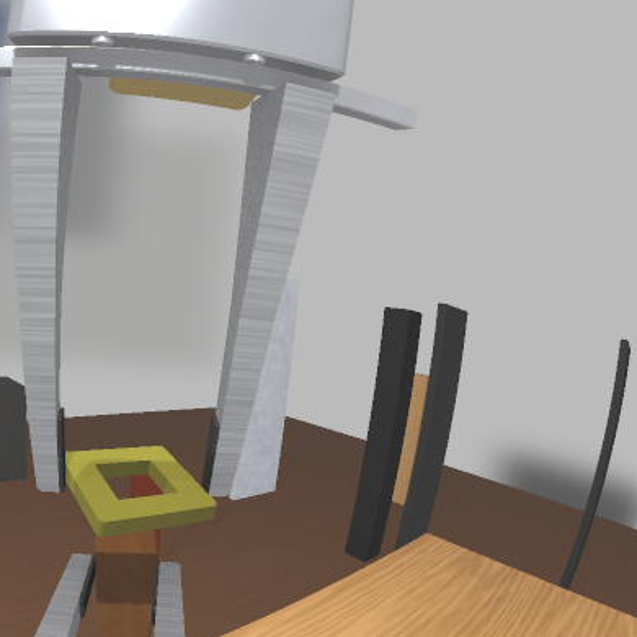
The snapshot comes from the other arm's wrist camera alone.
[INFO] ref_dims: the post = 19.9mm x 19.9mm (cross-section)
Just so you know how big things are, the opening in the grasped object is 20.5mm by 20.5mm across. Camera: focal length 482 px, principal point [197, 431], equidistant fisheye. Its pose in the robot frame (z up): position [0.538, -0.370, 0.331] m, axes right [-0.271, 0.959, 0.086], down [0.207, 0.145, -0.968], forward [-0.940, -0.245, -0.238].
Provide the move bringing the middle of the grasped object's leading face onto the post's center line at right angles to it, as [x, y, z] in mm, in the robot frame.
[1.3, -1.5, -0.1]
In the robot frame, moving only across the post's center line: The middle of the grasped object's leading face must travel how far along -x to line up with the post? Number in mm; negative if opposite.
-1.3
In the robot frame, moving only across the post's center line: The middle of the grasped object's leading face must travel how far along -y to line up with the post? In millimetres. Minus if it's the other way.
1.5
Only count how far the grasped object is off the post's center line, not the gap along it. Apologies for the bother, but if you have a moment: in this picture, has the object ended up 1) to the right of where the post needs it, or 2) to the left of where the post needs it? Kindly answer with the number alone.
1
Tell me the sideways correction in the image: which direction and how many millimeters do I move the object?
Left, 1.9 mm
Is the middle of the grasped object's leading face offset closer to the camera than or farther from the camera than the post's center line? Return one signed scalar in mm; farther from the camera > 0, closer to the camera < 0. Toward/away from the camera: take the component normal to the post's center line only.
0.6
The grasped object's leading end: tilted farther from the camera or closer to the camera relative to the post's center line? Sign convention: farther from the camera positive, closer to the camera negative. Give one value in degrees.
0
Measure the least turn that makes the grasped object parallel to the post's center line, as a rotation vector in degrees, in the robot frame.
[5, 2, -1]
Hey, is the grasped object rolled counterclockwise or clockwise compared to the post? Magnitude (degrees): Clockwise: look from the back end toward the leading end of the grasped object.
Counterclockwise, 23 degrees
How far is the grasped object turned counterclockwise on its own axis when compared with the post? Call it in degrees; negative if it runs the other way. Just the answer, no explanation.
23
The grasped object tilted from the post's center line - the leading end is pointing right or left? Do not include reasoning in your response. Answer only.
Left
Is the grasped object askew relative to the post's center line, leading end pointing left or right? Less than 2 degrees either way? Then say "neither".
Left
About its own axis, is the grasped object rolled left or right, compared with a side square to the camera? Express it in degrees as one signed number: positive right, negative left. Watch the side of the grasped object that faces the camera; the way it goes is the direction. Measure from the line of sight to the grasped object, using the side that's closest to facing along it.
30
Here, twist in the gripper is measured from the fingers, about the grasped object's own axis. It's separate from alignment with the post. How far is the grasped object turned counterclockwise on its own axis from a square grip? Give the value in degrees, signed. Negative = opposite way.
23
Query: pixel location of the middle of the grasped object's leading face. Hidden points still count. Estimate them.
[133, 493]
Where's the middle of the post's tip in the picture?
[125, 534]
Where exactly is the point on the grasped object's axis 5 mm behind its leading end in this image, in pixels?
[135, 479]
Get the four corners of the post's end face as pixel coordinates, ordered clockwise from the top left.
[97, 516], [153, 518], [156, 553], [95, 552]
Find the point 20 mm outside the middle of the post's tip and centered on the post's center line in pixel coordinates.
[127, 484]
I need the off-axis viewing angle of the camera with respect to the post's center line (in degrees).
53 degrees
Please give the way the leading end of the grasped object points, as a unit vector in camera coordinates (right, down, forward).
[-0.21, 0.89, 0.40]
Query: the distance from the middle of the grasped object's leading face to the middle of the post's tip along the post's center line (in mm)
16.3 mm
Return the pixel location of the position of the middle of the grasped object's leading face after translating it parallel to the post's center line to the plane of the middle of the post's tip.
[131, 533]
